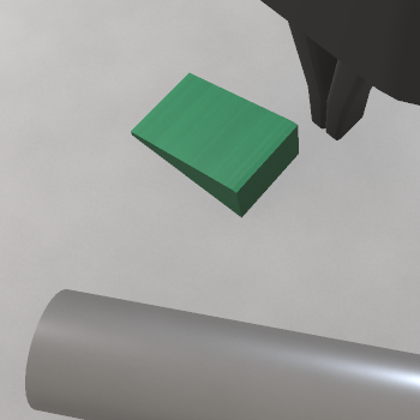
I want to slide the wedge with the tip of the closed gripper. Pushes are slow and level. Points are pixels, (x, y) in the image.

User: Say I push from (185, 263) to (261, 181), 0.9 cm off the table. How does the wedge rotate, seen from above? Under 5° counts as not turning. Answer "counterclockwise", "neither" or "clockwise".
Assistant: counterclockwise
